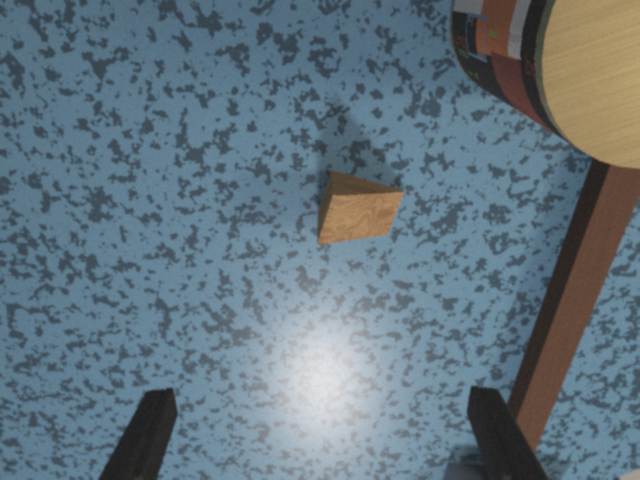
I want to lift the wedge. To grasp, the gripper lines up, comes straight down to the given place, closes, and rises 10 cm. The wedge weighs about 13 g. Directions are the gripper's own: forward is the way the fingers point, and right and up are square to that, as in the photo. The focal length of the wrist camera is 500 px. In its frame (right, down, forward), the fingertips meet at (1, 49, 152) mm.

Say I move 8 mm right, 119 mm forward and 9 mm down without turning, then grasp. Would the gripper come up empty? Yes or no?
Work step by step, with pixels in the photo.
Open fingertips: (251, 246) and (420, 244)
Their height above the table: 22 mm
Way in: clear.
The fingers overlap it by 6 mm from their tips.
They meet a corner or a slope.
That's too steep for friction to hold.
Answer: Yes

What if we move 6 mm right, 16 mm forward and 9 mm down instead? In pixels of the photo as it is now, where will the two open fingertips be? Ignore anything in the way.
(209, 385) and (469, 383)

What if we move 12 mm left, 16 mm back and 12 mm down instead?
(126, 472) and (435, 470)

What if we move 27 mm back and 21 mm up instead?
(134, 418) and (509, 415)

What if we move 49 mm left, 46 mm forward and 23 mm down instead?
(92, 360) and (310, 359)
